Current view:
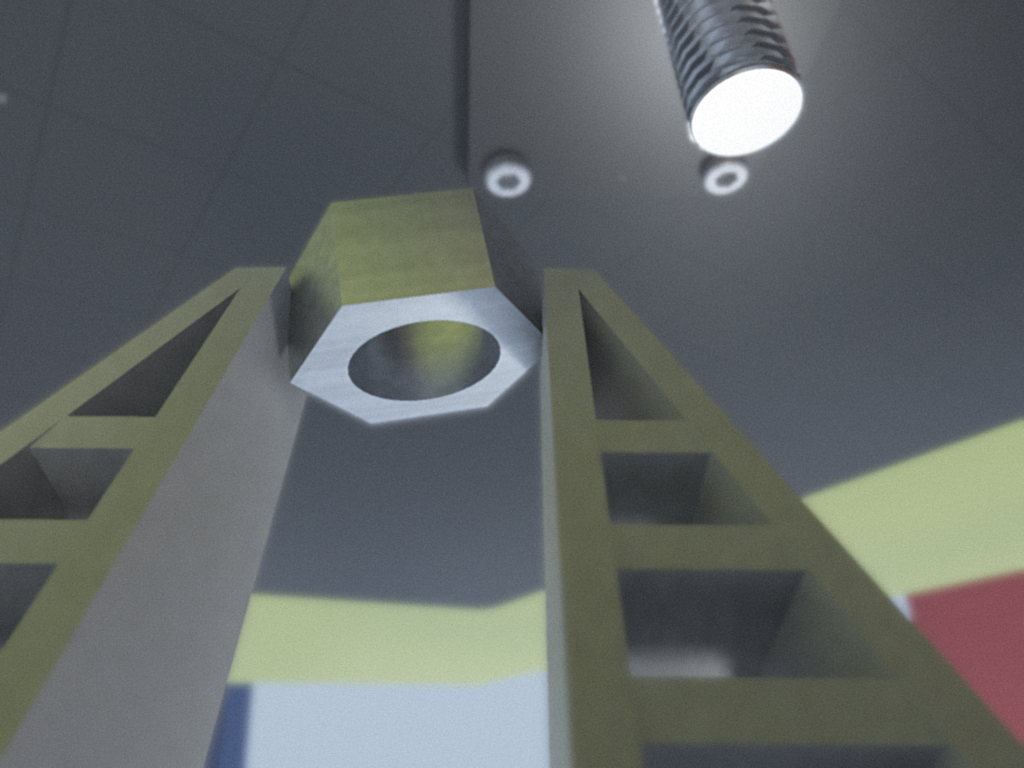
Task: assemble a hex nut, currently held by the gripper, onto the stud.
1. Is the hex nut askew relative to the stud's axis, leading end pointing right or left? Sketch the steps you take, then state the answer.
Leading end at (409, 267)
10 mm back along its center line: (428, 382)
If it were straight, that would be at (410, 385)
The difference has a component of 17.2 px right
At about 14.12 px/mm, that's 17.2 / 14.12 = 1.2 mm
Its back end leans asin(1.2 / 10) = 7° that way, so its leading end points left
Final answer: Left
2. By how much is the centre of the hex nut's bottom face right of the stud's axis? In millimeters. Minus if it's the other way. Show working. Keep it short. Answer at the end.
Leading end at (409, 267), stud at (746, 114)
Gap along the axis ≈ 14.2 mm
Pushed straight on, it lands at (408, 131)
Its miss has a component of 336.5 px left
Scale that way ≈ 11.91 px/mm
Offset = 336.5 / 11.91 = 28.3 mm
Final answer: -28.3
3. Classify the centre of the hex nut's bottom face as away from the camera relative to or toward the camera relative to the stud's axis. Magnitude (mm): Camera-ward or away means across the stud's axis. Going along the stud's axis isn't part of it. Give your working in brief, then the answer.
Leading end at (409, 267), stud at (746, 114)
Gap along the axis ≈ 14.2 mm
Pushed straight on, it lands at (408, 131)
Its miss has a component of 53.3 px toward the camera
Scale that way ≈ 9.03 px/mm
Offset = 53.3 / 9.03 = 5.9 mm
Final answer: 5.9 mm toward
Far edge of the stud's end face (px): (742, 155)
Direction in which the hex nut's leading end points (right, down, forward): [-0.19, -0.86, 0.47]
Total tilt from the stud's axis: 7 degrees
